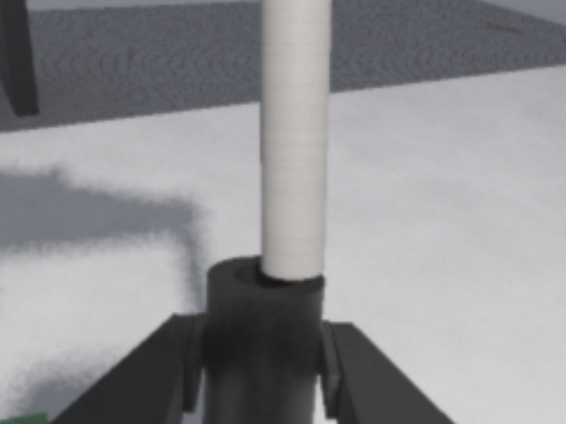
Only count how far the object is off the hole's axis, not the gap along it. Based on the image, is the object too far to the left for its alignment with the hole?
No
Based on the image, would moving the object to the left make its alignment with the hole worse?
No
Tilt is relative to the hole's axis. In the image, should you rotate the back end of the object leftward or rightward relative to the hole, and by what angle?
Rightward, 3°
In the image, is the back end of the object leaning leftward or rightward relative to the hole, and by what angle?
Leftward, 3°
